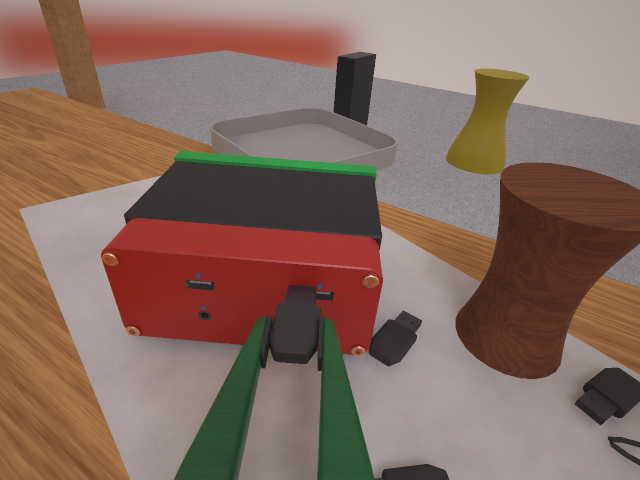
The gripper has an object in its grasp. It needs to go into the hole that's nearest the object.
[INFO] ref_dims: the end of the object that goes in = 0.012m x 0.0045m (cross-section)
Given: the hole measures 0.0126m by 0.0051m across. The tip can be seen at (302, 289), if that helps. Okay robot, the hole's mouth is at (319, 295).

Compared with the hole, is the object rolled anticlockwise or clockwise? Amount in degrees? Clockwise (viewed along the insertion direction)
3 deg anticlockwise
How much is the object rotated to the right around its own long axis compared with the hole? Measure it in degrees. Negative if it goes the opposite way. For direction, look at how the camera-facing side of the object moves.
-3
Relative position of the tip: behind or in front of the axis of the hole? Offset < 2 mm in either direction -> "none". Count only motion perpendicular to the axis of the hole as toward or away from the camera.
In front
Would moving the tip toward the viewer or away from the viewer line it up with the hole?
Away
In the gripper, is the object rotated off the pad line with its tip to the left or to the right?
Right
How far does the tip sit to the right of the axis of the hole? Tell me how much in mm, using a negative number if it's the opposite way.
-7.4
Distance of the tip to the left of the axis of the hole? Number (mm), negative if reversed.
7.4
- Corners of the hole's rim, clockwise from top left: (305, 289), (334, 292), (333, 300), (304, 298)
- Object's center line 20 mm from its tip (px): (296, 324)
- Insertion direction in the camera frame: [0.06, -0.56, 0.83]
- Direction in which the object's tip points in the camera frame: [0.09, -0.57, 0.82]
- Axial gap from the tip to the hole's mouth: 1.6 mm
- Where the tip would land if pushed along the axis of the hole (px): (303, 287)
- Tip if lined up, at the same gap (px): (319, 297)
